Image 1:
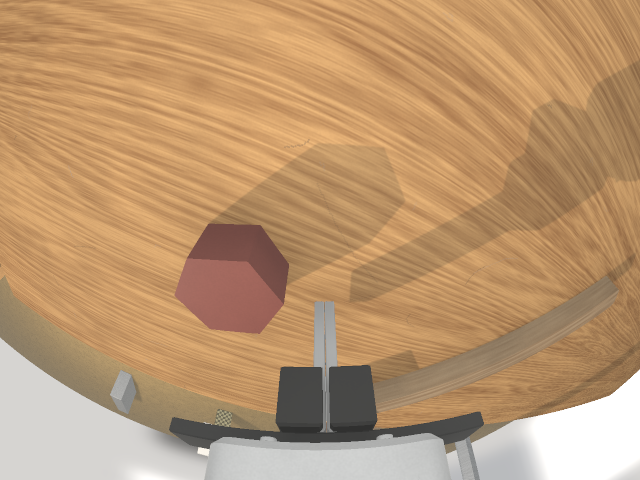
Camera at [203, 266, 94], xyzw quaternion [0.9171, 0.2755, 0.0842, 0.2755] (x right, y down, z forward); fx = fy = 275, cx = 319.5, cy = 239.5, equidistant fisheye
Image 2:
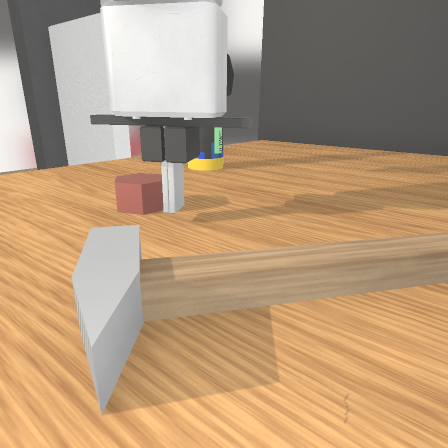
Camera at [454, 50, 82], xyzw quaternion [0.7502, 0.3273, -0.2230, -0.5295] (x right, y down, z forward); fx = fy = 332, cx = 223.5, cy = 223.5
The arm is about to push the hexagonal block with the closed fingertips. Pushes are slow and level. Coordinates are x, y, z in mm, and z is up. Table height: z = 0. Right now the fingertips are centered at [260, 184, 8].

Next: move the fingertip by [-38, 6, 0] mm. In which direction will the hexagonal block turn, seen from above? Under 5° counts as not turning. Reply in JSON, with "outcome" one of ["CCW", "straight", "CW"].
{"outcome": "CCW"}

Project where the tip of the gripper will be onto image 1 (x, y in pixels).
[257, 273]

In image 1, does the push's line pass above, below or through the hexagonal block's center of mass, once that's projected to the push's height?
Above it
